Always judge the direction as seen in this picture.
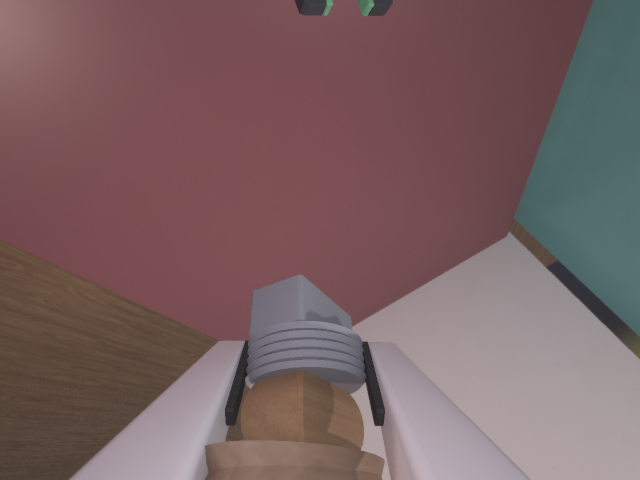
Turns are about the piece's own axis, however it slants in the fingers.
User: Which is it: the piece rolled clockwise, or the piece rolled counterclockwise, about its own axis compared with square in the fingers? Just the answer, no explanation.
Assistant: counterclockwise
